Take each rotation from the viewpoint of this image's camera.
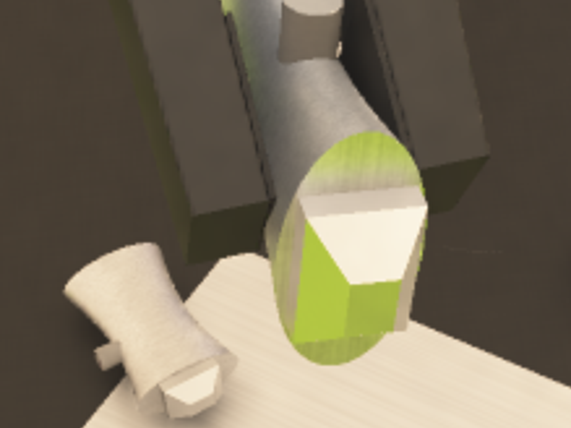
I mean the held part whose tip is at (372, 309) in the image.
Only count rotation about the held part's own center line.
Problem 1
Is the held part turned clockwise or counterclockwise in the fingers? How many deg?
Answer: clockwise, 8°
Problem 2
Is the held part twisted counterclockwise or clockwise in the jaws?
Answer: clockwise
